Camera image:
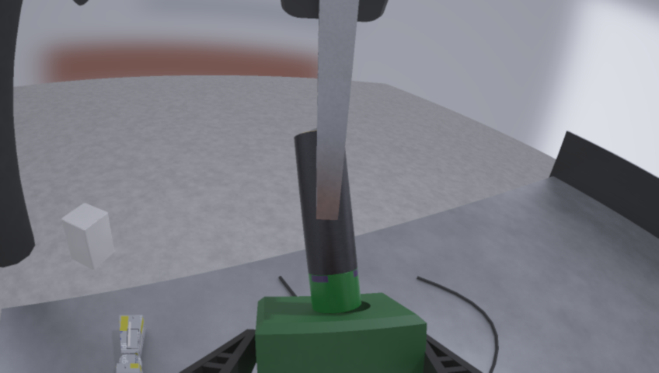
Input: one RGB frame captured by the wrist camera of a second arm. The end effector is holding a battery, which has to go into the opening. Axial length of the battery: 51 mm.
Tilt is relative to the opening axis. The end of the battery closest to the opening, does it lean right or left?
It leans right.
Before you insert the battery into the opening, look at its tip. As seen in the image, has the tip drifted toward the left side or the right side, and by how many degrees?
The right side, 6 degrees
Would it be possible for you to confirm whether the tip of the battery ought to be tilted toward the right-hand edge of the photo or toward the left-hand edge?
It ought to be tilted toward the left-hand edge.
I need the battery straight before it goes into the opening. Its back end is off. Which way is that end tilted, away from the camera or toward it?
Toward the camera.
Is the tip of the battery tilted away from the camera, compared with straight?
Yes
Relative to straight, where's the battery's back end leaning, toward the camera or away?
It's leaning toward the camera.
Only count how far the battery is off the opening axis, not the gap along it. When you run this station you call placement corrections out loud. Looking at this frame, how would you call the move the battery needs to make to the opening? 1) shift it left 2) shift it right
2
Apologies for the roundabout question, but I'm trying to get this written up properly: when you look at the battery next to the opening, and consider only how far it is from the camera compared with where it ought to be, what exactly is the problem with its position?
It's too close to the camera
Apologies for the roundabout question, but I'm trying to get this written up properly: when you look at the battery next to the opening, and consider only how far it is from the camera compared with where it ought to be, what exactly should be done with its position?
Move it farther from the camera
